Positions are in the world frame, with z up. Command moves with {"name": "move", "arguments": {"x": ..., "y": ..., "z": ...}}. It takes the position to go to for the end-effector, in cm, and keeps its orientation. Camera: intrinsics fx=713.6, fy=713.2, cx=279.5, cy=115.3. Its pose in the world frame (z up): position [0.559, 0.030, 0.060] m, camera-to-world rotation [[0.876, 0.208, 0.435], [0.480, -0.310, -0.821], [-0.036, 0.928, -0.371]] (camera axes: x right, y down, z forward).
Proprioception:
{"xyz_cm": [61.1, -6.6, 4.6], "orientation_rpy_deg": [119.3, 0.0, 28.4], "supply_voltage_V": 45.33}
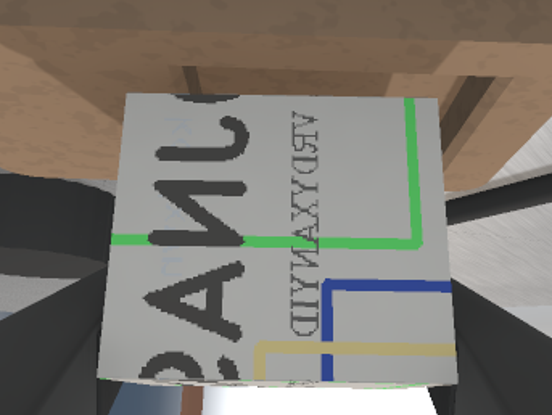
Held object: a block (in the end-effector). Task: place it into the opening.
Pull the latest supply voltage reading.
45.33 V

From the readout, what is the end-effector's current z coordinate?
4.6

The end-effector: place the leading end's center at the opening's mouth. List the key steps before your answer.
Now at [61.1, -6.6, 4.6]
Move by [0.8, 0.1, -0.4]
x: 61.1 + 0.8 = 61.9
y: -6.6 + 0.1 = -6.5
z: 4.6 - 0.4 = 4.2
=> {"name": "move", "arguments": {"x": 61.9, "y": -6.5, "z": 4.2}}

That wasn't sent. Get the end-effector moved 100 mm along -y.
{"name": "move", "arguments": {"x": 61.1, "y": -16.6, "z": 4.6}}
